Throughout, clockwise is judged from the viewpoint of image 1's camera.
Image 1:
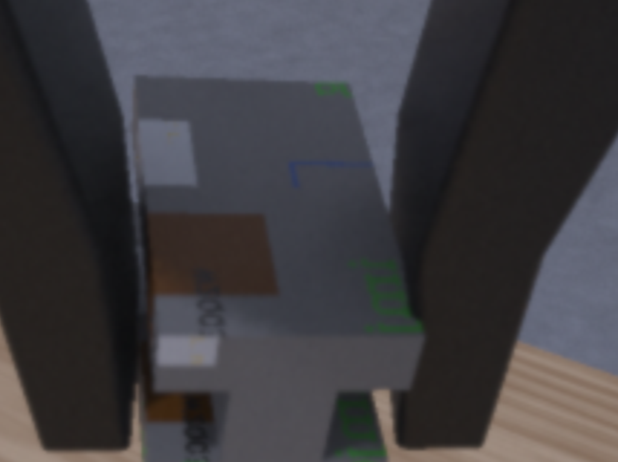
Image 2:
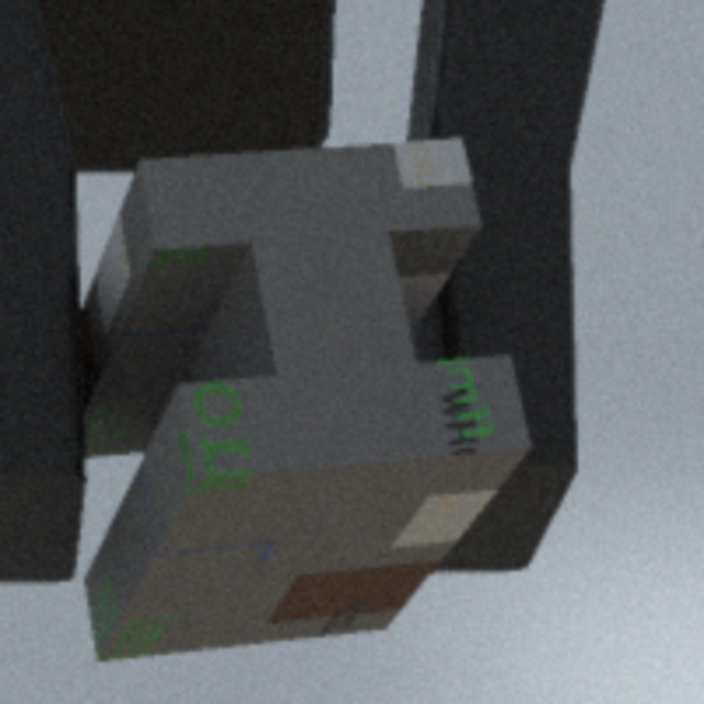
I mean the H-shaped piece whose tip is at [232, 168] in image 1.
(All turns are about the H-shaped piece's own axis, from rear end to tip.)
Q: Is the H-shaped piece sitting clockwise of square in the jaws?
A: yes
